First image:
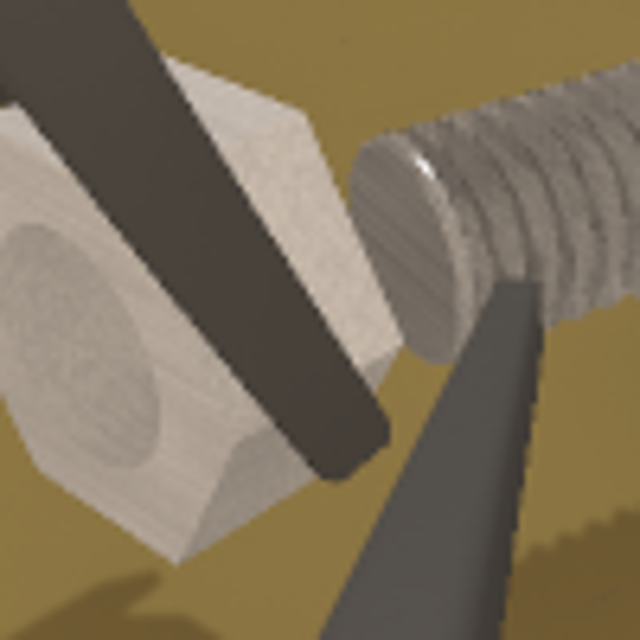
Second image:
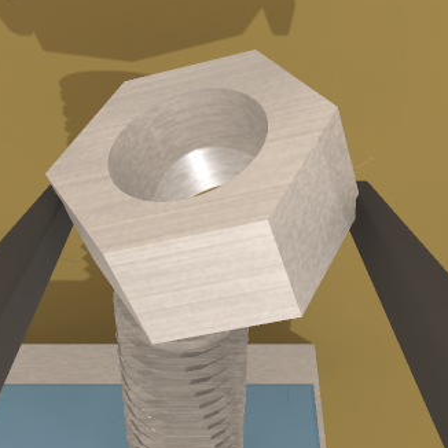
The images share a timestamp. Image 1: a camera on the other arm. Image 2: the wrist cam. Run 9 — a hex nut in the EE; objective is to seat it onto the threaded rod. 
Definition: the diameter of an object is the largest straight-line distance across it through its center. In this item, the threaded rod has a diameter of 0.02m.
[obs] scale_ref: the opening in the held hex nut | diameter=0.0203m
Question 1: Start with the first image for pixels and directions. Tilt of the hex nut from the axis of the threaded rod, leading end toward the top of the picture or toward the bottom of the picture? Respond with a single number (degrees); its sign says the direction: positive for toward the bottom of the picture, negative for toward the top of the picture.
-9

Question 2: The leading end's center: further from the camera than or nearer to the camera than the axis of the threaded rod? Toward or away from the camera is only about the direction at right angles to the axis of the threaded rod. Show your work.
The first image: leading end at (241, 259), threaded rod at (401, 254)
The second image: leading end at (224, 235), threaded rod at (180, 290)
Let g be the gap along the axis, d the offset away from the first image's camera, and s the offset downward in the first image
s ≈ -3.5 mm
In the first image it looks 12.3 mm out along the axis: 0.92 g + 0.4 d + 0.01 s = 12.3
In the second image it looks 6.1 mm across the axis (right is positive): 0.87 d - 0.5 s = 6.1
Solving: g = 11.2 mm, d = 5.0 mm
So: Further

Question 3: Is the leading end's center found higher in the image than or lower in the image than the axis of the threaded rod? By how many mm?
3.5 mm higher

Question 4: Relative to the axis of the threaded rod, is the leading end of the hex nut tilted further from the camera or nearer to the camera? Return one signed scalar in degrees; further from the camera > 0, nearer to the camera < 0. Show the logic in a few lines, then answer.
If it were straight, the hex nut would be seen about 71° from end-on
It's seen about 57° from end-on
Its back end leans 71 - 57 = 14° nearer to the camera, so its leading end points further from the camera
So: 14

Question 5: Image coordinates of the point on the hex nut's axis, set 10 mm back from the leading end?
(145, 310)

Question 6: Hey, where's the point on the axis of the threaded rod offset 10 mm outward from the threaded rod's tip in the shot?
(290, 290)

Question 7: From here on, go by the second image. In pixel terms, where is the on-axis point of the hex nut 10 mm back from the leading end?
(203, 182)

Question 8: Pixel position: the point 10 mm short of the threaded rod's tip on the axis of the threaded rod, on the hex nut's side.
(179, 241)

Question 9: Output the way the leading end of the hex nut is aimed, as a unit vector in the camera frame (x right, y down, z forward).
[0.28, 0.72, 0.64]

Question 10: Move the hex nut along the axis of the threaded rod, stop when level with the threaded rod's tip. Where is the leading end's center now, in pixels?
(223, 291)

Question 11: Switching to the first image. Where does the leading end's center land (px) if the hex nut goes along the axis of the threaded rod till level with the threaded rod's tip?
(364, 220)

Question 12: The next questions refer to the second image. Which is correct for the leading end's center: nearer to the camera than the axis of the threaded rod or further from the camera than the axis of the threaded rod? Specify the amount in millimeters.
0.3 mm nearer
